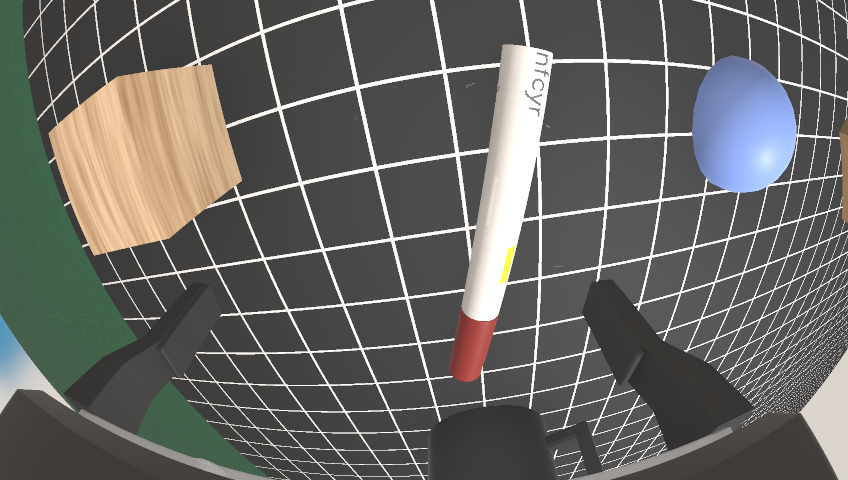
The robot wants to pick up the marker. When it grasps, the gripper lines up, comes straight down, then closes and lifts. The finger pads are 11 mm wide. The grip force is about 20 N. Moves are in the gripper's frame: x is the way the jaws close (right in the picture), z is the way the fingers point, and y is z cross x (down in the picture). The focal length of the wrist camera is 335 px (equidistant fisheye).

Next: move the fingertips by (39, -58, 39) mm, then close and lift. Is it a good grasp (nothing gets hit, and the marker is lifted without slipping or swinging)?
Yes.
